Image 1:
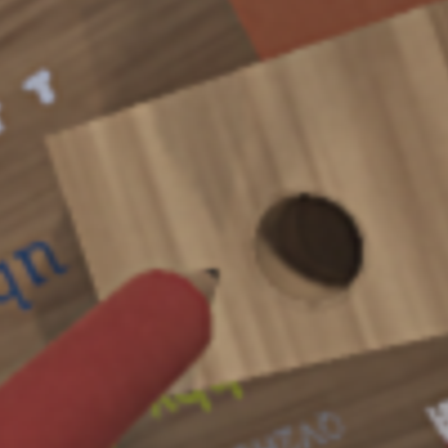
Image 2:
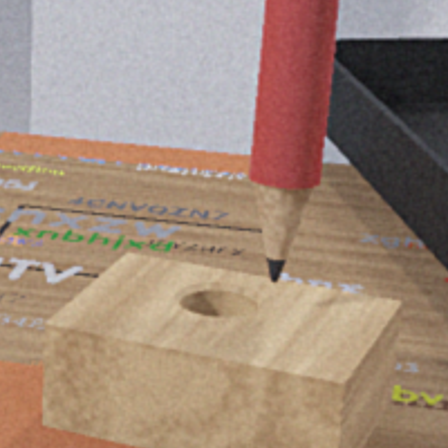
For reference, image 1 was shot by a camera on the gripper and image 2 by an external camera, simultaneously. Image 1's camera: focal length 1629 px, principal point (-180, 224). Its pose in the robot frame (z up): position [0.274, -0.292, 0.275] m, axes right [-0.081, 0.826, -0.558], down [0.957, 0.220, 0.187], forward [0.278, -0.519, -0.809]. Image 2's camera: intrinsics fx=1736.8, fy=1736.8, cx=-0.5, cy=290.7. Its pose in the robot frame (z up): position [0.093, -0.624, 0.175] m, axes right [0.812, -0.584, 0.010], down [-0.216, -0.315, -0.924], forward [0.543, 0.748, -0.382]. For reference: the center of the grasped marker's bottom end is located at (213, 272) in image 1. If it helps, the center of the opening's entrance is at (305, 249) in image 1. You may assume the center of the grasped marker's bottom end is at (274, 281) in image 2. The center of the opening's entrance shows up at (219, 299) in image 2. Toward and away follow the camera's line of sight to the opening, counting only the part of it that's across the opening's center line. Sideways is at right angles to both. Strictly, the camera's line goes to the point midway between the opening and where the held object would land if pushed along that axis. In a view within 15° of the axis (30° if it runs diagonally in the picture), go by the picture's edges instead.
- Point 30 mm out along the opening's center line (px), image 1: (238, 291)
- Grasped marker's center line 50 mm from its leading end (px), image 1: (92, 384)
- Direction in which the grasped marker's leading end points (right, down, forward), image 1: [0.52, -0.28, 0.81]
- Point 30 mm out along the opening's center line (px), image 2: (227, 172)
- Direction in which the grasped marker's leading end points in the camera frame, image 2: [-0.05, 0.95, 0.30]
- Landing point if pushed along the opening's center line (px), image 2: (272, 311)
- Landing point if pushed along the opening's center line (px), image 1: (229, 263)
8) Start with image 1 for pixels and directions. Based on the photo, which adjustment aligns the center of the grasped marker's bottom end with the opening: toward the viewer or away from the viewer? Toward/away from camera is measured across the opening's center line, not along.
Toward
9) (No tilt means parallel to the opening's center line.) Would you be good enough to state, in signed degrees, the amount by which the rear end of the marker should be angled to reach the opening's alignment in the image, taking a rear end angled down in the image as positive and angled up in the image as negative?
-5.3°
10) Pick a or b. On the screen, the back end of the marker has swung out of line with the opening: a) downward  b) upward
a
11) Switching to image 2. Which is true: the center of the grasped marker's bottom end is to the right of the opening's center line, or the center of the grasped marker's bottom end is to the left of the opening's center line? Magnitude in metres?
Right, 0.012 m
